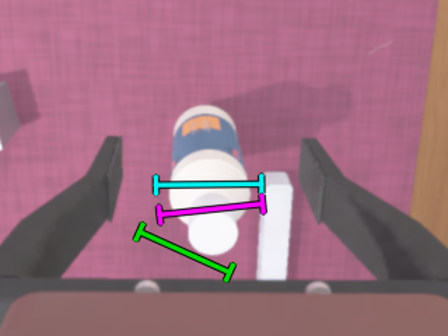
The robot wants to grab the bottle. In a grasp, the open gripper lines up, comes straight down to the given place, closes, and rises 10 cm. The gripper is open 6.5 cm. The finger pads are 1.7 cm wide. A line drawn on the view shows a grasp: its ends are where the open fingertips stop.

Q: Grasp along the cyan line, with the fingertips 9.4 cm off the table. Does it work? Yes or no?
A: No
